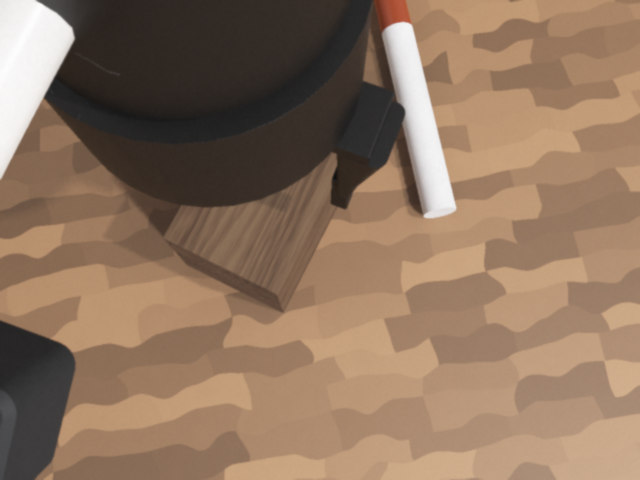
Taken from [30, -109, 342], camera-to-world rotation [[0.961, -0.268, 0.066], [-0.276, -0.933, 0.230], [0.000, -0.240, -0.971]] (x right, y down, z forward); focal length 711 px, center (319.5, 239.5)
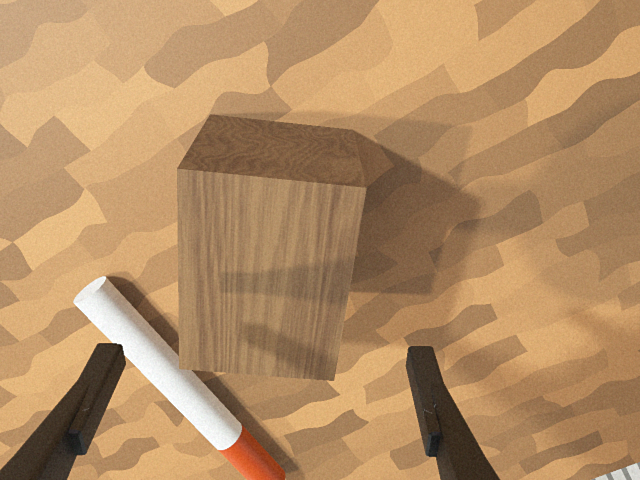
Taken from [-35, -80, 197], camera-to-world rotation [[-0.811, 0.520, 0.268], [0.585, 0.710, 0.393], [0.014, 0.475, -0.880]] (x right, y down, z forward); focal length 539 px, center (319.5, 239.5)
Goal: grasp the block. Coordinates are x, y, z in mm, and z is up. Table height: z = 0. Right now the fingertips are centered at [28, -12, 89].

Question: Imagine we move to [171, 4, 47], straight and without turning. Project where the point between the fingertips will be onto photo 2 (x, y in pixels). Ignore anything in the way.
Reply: [24, 474]

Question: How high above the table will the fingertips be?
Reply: 47 mm

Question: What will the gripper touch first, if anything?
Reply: Nothing

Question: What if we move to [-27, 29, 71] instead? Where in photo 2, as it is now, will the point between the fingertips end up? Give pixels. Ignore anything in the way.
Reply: [511, 315]

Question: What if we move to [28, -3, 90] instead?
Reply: [288, 380]

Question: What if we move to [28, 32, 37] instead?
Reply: [352, 337]

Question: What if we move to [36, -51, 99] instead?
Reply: [123, 290]

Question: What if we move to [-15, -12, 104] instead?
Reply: [422, 308]
